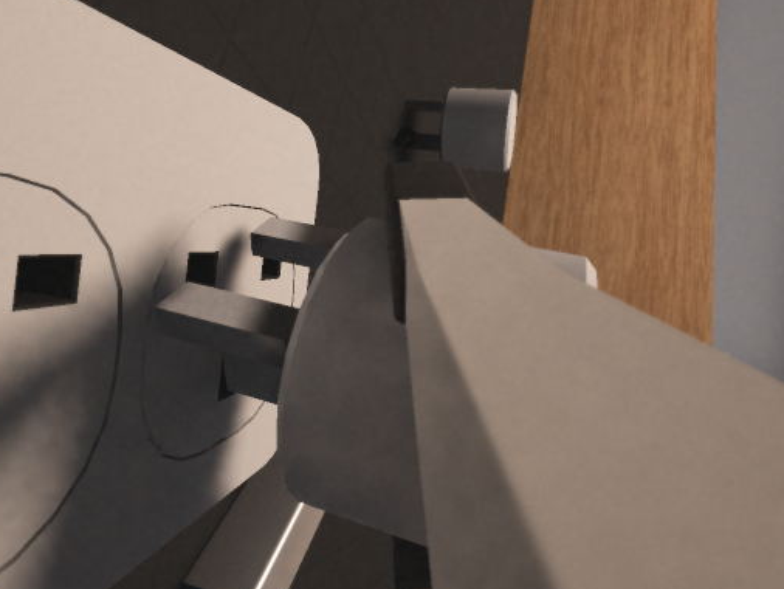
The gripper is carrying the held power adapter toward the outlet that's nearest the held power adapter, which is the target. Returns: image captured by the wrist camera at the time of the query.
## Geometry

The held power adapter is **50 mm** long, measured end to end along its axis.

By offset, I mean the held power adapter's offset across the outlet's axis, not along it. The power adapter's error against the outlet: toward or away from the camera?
Toward

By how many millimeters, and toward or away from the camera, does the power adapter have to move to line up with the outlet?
7.5 mm away from the camera.

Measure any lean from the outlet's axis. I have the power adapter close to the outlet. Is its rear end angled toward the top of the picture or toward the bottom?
Bottom

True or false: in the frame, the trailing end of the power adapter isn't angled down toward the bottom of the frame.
False

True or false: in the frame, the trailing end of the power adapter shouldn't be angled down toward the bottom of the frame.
True

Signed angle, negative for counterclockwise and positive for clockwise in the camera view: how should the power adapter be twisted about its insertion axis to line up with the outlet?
26°
